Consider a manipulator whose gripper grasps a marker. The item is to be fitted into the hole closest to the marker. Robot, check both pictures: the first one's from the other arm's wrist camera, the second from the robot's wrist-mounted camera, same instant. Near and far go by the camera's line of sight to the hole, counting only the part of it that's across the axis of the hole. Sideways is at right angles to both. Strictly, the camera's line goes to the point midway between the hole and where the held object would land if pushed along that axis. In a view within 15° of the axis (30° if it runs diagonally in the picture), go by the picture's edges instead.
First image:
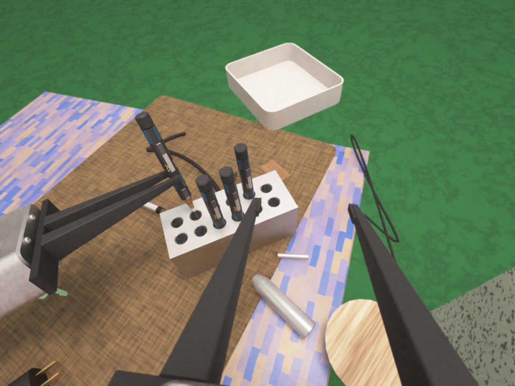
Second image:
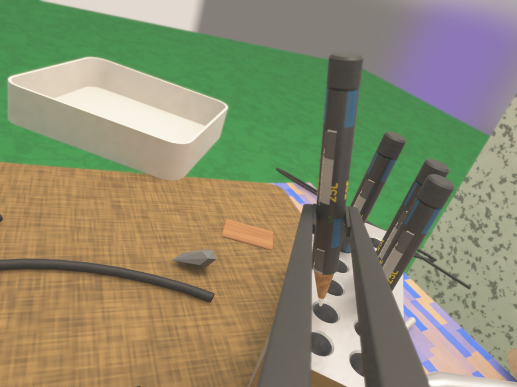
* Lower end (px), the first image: (194,211)
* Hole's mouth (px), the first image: (195,215)
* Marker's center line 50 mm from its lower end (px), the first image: (175,177)
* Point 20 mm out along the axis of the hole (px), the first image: (190,205)
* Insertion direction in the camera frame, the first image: [0.08, 0.58, 0.81]
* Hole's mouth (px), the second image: (326,311)
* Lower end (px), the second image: (320,305)
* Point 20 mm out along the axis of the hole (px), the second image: (341,281)
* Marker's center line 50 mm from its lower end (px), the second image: (329,217)
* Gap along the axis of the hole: 2 mm
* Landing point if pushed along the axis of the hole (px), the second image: (319,308)
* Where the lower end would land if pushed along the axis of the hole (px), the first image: (194,212)
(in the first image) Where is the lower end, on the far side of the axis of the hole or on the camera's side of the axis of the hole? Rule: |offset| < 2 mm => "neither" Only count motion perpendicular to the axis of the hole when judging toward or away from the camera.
Far side
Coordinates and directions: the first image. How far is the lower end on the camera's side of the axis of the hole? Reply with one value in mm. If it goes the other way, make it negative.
-4
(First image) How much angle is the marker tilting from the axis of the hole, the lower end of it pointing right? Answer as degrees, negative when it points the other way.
+1
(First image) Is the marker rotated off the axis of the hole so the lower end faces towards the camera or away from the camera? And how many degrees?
Towards, 16 degrees
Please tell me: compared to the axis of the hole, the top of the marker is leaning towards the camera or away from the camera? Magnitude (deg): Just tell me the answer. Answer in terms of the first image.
Away, 16 degrees
